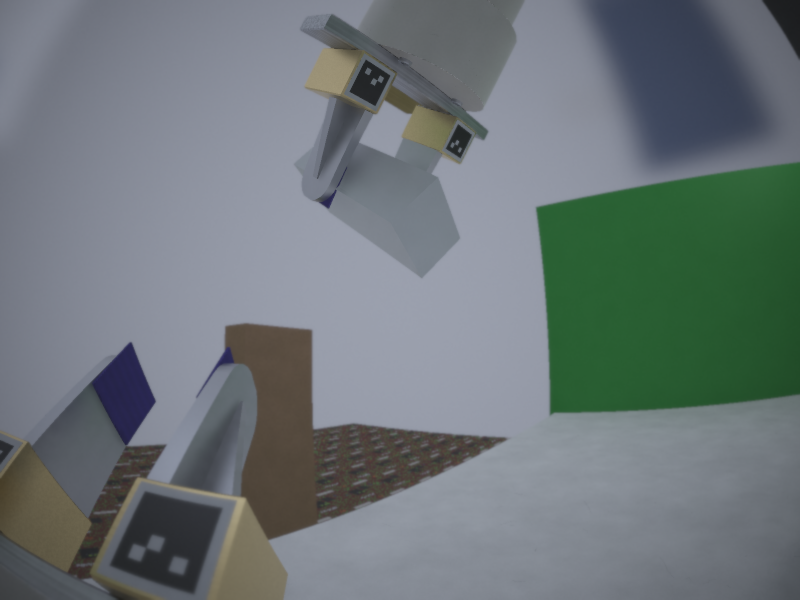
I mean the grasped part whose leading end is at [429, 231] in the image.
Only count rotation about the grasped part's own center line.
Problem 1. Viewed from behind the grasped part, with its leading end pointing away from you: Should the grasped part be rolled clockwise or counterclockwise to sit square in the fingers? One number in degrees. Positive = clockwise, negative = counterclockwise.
30.0
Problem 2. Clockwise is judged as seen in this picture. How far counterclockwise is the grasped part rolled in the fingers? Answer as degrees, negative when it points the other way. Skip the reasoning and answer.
-30.0
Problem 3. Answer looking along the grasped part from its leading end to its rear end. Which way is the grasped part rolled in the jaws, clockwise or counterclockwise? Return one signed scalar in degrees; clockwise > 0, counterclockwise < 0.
30.0
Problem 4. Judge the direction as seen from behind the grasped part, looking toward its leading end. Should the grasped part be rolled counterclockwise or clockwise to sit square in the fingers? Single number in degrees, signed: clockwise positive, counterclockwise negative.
30.0
